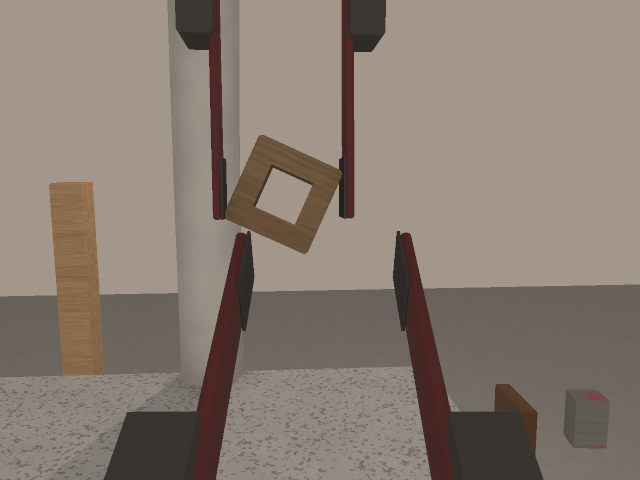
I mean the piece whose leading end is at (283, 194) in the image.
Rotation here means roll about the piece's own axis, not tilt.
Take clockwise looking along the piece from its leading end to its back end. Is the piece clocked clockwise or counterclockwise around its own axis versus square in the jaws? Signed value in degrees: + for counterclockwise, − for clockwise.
-25
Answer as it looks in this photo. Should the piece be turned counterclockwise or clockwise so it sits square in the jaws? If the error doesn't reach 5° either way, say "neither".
Counterclockwise
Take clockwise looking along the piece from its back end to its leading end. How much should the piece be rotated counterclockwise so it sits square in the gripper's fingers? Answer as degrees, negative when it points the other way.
-25
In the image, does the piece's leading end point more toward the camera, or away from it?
Toward
